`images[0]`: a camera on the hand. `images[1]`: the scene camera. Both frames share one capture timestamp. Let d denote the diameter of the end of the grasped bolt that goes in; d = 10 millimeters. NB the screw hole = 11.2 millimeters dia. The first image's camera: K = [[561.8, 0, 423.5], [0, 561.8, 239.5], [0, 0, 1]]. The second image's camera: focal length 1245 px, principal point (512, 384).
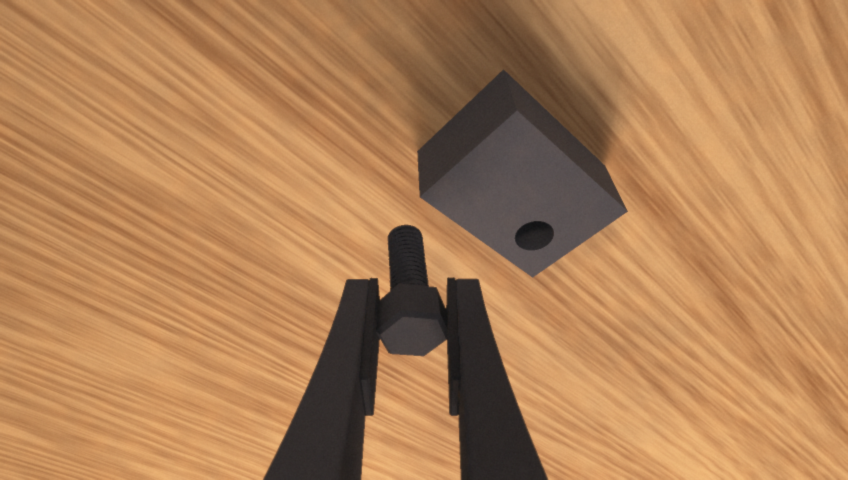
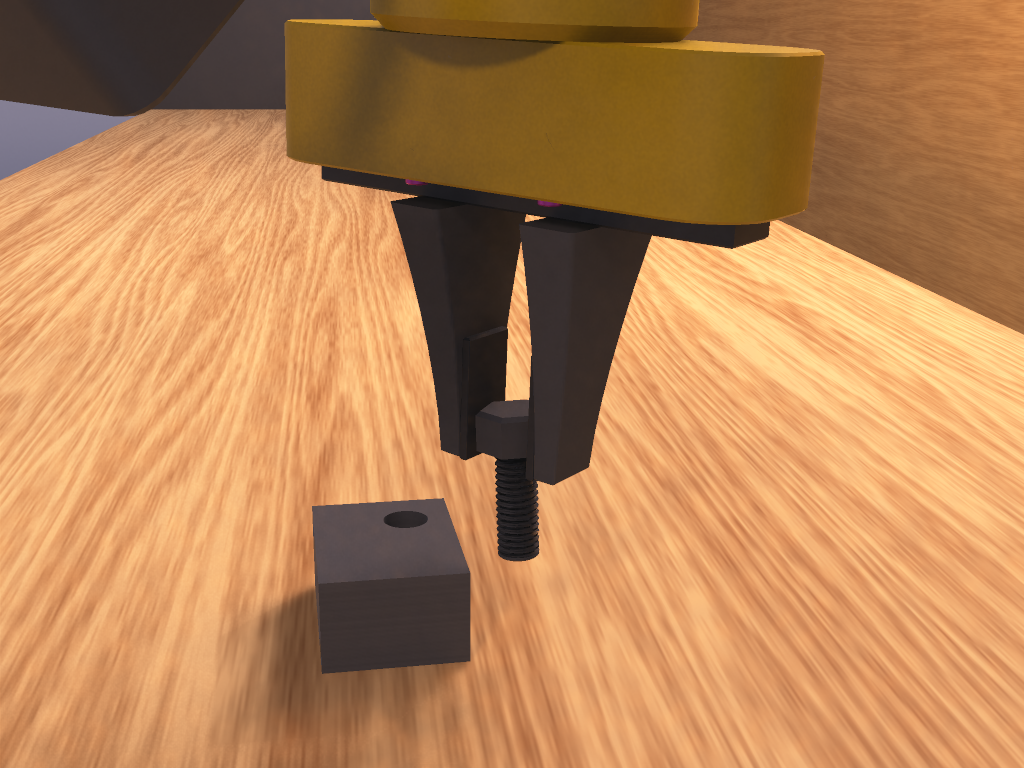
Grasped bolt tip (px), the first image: (405, 237)
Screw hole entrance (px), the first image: (534, 236)
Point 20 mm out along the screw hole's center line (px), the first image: (548, 287)
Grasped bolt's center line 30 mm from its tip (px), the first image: (412, 320)
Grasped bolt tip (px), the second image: (518, 553)
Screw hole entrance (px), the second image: (405, 519)
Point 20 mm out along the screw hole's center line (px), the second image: (404, 443)
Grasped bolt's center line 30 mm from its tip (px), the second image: (515, 430)
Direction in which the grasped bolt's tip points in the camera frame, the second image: [0.03, 0.97, 0.26]
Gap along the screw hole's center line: 1 mm
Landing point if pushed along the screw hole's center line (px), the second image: (518, 559)
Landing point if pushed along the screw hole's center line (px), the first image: (405, 234)
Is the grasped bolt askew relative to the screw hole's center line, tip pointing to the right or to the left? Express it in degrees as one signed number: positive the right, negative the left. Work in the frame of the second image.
2
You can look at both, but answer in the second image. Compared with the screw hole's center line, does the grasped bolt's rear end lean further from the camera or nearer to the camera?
Further
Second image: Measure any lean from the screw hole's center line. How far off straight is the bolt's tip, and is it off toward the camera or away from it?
2°, toward the camera
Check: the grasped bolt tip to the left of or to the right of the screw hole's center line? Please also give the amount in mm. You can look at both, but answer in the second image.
Right, 27 mm
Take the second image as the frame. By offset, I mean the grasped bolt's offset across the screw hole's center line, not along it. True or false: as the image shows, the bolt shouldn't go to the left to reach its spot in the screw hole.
False
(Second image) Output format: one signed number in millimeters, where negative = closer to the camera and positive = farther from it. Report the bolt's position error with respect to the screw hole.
-25
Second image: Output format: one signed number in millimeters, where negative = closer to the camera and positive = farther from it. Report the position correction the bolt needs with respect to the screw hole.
25
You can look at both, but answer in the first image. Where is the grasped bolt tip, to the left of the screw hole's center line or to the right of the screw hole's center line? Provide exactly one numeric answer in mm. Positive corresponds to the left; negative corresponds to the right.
36
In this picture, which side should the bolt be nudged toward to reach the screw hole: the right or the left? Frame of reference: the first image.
It should be nudged toward the right.
